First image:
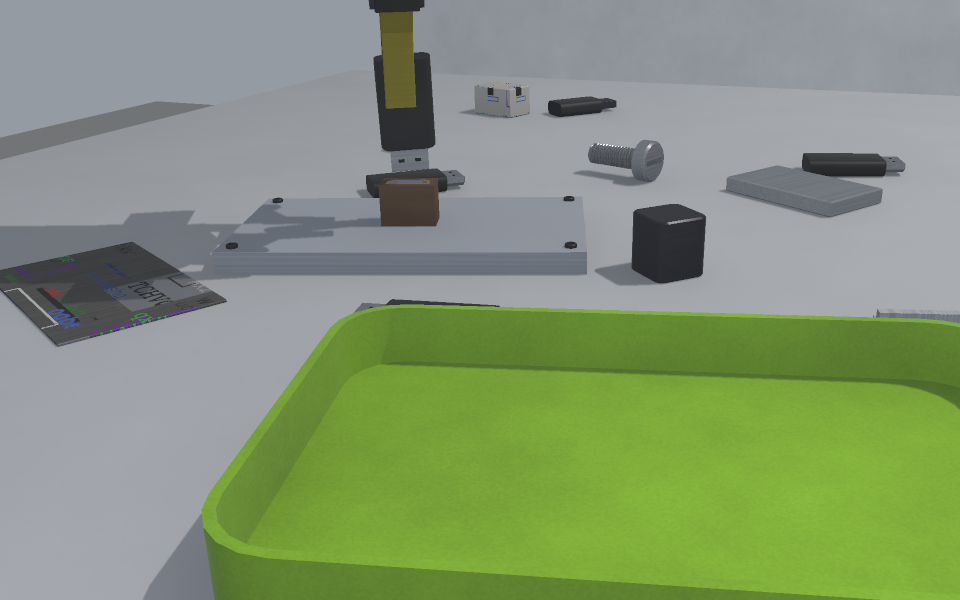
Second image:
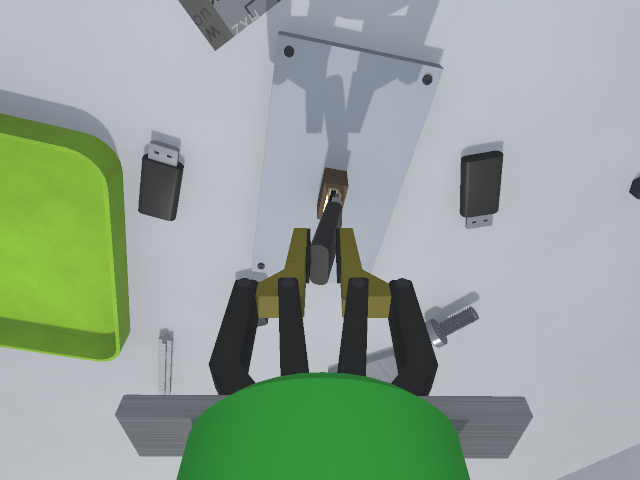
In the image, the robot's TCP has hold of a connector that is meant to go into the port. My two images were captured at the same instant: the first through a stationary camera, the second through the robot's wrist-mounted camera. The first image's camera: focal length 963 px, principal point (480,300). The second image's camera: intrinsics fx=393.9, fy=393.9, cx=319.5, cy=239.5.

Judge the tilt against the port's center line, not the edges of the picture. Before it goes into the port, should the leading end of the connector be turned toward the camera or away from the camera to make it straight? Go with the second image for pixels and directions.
toward
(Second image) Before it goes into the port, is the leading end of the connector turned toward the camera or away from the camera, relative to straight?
away
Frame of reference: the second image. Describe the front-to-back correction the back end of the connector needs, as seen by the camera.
Leaning away from the camera
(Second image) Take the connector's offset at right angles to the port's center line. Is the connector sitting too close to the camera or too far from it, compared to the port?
Too far
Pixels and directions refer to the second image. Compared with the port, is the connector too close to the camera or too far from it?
Too far
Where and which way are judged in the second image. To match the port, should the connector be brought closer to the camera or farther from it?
Closer
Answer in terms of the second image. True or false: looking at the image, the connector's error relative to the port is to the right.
True
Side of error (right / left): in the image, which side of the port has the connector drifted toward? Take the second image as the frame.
Right
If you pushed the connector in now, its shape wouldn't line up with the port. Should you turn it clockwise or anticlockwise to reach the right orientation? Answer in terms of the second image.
Turn it clockwise.
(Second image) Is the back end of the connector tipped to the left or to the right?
left
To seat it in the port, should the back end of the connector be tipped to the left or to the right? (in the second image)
right
